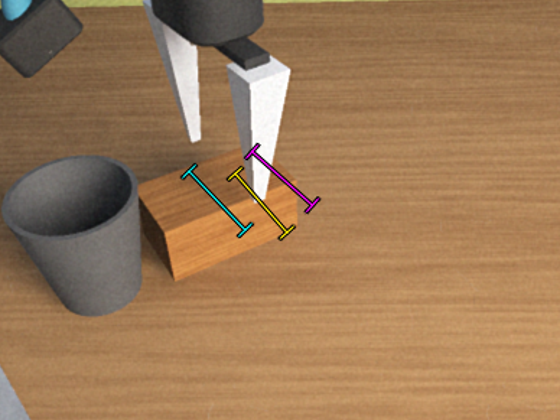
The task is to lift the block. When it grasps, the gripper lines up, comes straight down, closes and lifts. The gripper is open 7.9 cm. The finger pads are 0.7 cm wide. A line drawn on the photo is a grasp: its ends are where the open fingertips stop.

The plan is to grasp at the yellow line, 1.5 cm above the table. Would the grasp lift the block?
Yes
